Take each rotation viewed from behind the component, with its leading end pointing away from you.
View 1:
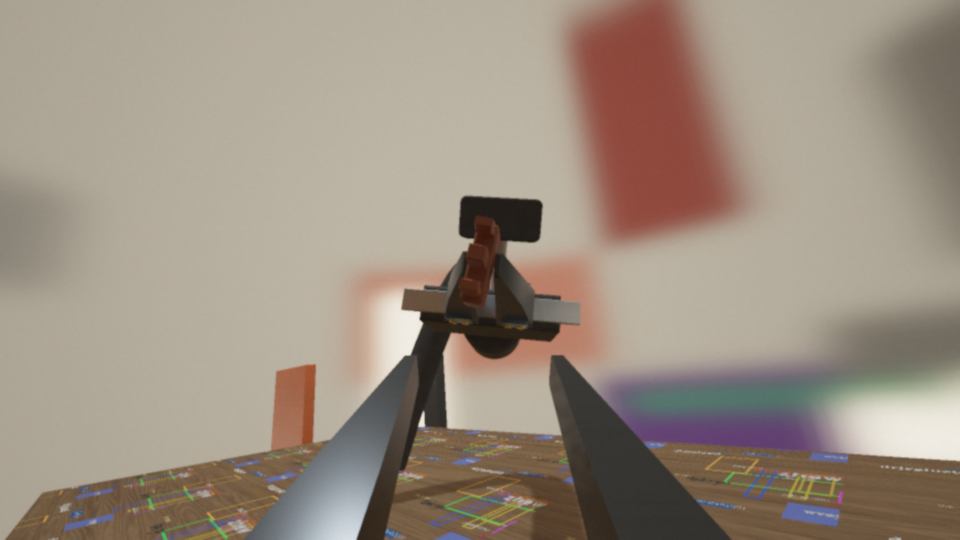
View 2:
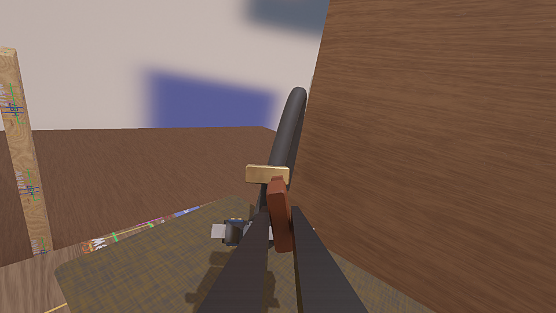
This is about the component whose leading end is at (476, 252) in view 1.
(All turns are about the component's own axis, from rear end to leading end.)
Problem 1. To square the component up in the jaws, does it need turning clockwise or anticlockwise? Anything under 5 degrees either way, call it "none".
clockwise
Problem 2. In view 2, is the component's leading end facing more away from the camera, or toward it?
away
